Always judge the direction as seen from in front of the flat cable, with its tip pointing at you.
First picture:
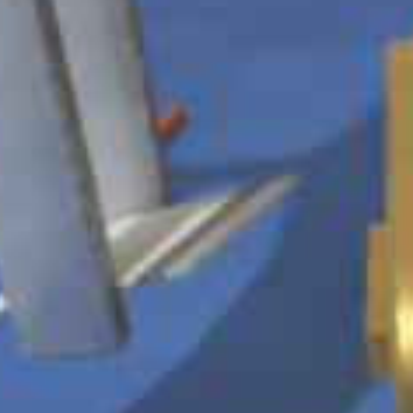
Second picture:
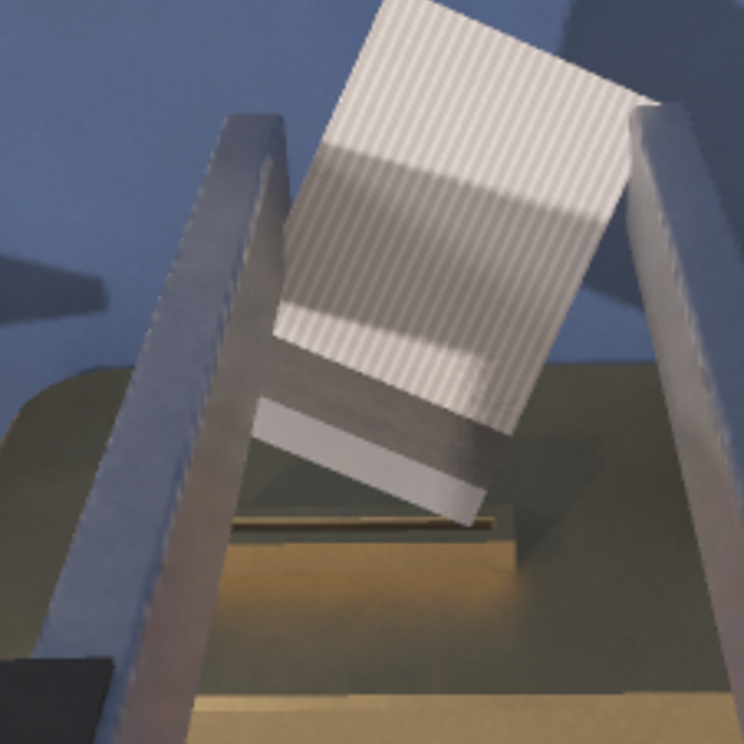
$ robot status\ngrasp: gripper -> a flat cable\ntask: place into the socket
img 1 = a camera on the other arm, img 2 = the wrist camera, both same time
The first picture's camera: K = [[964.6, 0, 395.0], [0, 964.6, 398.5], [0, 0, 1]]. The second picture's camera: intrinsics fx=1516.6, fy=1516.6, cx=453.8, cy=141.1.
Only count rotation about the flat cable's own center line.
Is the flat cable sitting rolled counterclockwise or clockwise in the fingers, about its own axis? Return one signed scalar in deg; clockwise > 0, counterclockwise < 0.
4.8
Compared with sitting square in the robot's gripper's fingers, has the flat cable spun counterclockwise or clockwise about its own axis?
Clockwise
